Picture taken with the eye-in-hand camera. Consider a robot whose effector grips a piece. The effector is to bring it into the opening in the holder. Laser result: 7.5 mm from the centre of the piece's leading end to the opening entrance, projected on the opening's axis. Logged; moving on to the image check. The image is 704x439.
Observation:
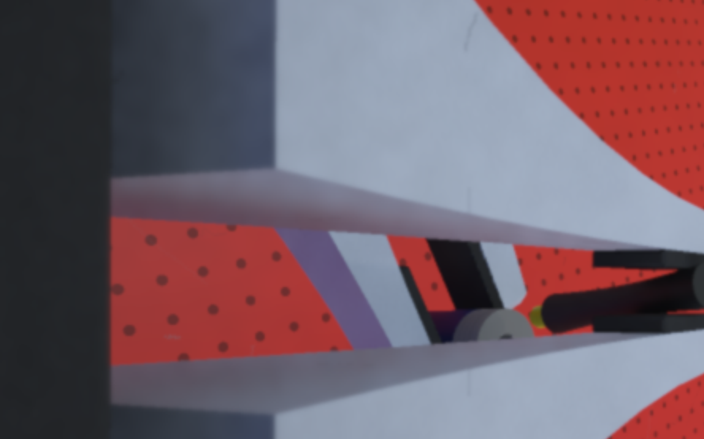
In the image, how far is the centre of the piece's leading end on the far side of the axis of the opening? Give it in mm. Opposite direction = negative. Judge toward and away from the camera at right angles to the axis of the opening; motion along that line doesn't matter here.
0.3
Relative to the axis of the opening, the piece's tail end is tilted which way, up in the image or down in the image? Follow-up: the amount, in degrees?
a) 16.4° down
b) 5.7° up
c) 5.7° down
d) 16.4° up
b
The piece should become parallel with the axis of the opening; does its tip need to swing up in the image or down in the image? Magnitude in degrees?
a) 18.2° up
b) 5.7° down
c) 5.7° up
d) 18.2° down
c
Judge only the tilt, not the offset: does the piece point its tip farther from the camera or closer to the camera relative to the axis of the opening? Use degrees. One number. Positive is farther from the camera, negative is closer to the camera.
5.3
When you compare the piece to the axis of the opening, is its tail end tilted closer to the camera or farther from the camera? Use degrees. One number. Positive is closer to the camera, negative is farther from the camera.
5.3
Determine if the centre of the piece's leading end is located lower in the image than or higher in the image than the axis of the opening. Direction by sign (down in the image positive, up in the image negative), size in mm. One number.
-5.3
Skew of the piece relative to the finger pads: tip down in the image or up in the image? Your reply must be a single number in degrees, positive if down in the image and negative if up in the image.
7.8
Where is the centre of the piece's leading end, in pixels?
(536, 317)
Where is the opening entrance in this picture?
(507, 346)
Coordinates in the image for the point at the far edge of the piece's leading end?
(543, 317)
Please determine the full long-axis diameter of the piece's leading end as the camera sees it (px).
18
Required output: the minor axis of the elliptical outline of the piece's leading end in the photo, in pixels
14
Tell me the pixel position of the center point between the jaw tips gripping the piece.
(679, 291)
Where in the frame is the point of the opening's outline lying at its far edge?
(516, 346)
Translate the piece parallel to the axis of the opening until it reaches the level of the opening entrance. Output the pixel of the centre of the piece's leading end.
(508, 318)
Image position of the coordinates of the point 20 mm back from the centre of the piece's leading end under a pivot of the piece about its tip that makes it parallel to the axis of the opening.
(620, 315)
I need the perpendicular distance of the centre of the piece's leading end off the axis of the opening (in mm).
5.3
